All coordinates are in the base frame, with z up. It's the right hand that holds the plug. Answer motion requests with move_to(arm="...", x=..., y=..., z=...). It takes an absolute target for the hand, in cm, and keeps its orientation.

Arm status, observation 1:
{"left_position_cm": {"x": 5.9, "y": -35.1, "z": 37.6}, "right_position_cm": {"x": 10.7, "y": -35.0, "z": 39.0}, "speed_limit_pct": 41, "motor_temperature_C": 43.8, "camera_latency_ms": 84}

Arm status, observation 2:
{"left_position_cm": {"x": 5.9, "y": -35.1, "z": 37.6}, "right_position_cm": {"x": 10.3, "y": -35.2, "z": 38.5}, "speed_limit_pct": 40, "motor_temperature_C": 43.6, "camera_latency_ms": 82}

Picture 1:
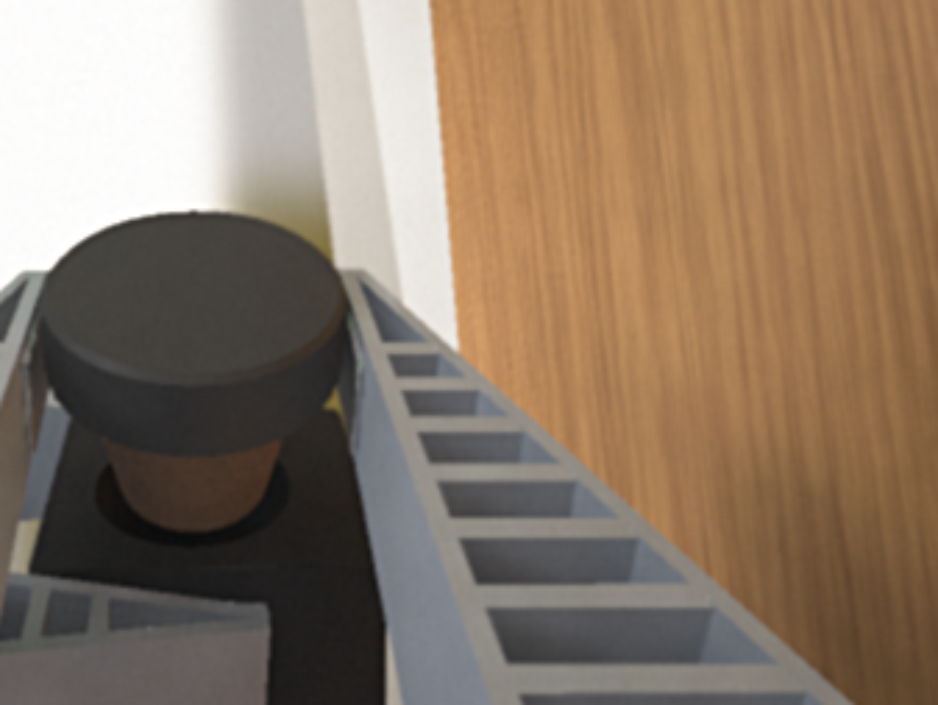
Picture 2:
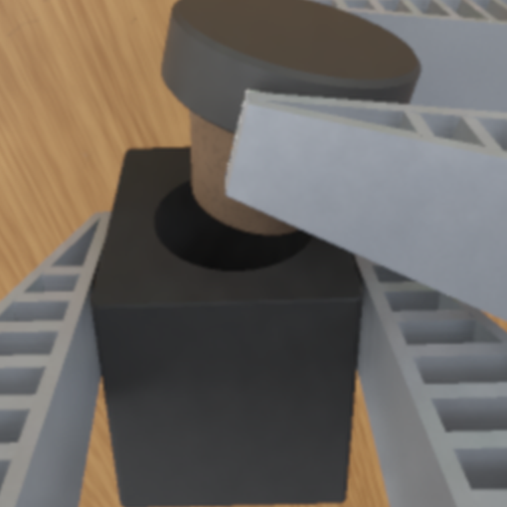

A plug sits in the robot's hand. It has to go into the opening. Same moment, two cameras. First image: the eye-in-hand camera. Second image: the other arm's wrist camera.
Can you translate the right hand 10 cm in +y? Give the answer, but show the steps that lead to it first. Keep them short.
Now at {"x": 10.3, "y": -35.2, "z": 38.5}
Move by {"x": 0.0, "y": 10.0, "z": 0.0}
x: 10.3 + 0.0 = 10.3
y: -35.2 + 10.0 = -25.2
z: 38.5 + 0.0 = 38.5
Answer: move_to(arm="right", x=10.3, y=-25.2, z=38.5)
